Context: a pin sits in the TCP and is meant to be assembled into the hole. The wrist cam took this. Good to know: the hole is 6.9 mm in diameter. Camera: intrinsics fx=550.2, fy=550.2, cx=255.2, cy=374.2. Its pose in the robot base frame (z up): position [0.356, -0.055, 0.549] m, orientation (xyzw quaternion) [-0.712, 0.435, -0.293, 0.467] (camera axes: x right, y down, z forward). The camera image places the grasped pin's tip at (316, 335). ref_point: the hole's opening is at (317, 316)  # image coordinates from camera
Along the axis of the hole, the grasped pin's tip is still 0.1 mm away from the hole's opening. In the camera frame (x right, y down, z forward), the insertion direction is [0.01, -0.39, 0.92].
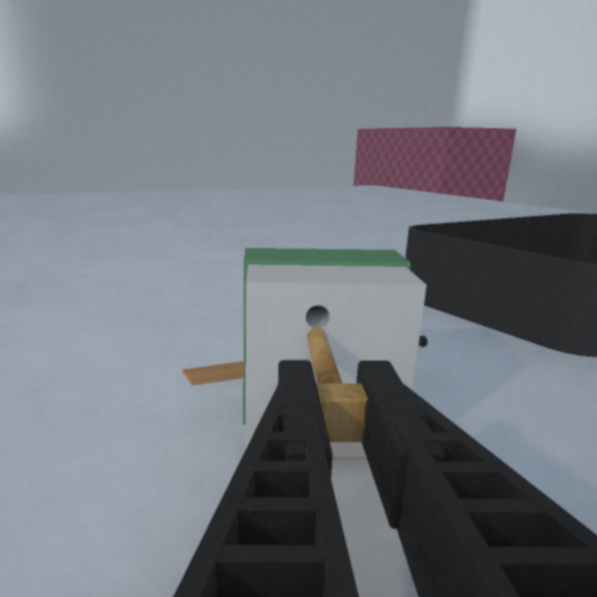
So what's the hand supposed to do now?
Shift the pin 2.0 mm to the right and 5.2 mm nearer to the camera. Then push it straight in.
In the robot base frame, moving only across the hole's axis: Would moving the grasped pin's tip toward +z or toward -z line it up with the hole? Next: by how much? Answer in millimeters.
5.6 mm +z
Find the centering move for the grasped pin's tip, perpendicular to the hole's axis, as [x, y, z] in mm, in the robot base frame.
[0.1, -0.1, 5.6]
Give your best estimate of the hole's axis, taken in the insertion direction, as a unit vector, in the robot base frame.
[0.90, 0.44, 0.00]
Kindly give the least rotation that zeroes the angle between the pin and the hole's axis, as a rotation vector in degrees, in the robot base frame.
[0, 0, 0]
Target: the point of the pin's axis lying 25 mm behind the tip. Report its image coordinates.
(325, 369)
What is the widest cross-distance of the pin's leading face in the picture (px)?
14
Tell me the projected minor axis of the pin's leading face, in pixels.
13
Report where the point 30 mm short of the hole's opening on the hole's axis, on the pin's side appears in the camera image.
(330, 355)
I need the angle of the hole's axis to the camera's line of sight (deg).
18
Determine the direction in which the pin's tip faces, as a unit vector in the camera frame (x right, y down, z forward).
[0.01, -0.39, 0.92]
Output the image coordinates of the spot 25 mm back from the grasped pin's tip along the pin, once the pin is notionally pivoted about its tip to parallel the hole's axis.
(325, 369)
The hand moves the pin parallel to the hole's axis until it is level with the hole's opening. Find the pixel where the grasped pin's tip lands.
(316, 335)
